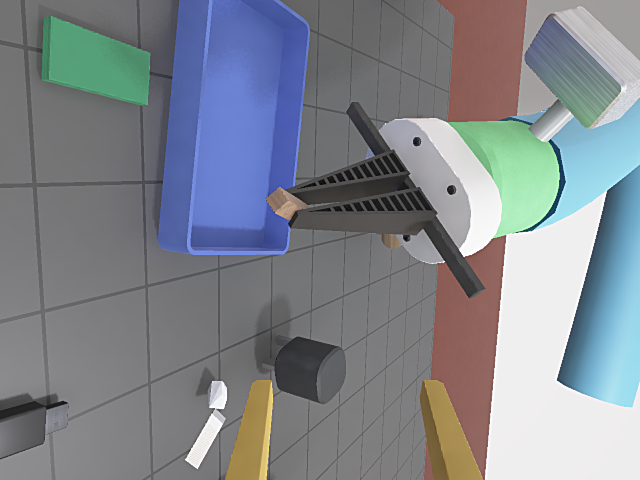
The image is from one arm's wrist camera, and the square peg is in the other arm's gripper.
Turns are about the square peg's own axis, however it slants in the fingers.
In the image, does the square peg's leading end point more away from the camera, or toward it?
Toward
